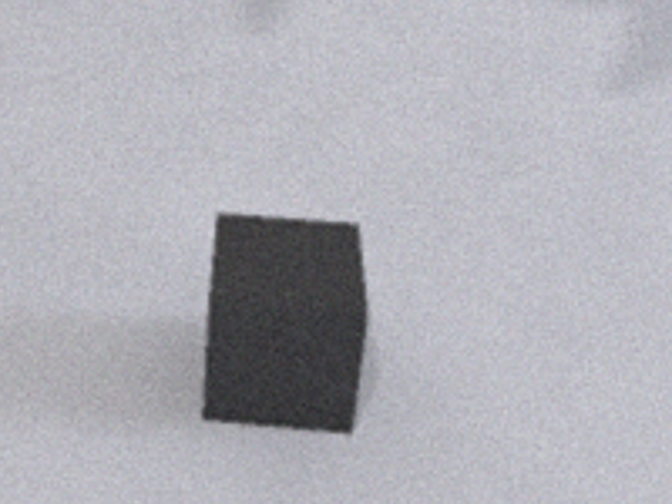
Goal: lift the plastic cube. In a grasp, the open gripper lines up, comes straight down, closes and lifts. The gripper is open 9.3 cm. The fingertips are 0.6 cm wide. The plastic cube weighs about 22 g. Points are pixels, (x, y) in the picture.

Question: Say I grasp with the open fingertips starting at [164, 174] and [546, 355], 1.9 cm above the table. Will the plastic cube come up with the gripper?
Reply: No
